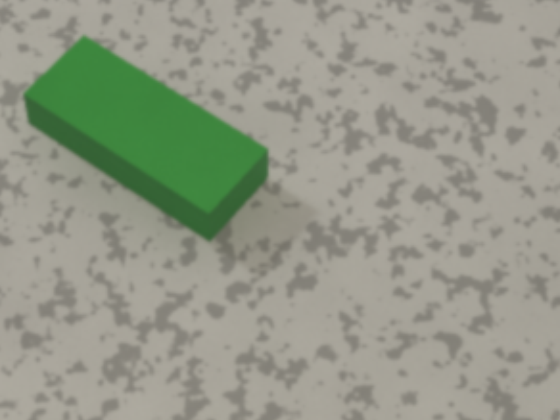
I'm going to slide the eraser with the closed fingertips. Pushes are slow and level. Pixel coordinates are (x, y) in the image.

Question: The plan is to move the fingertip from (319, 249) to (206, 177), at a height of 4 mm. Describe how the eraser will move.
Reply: It slides along with almost no turn.
